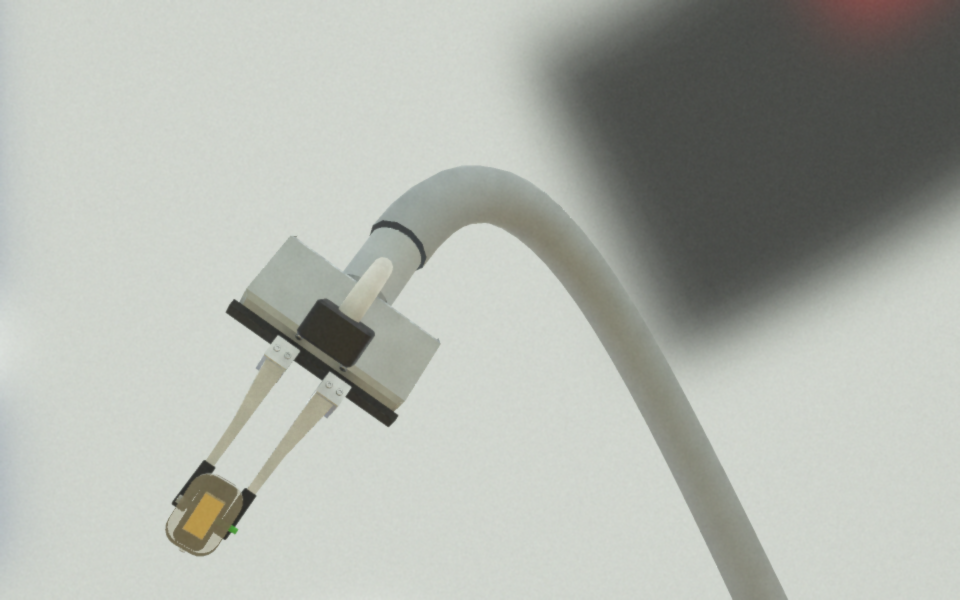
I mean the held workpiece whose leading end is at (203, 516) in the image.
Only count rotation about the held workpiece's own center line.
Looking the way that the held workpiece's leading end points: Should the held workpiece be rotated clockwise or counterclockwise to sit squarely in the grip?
counterclockwise

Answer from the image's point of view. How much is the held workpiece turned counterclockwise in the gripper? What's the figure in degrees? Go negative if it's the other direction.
4

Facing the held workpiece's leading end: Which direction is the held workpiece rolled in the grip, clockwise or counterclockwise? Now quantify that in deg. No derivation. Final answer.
4° counterclockwise

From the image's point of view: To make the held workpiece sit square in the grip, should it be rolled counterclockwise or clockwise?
clockwise
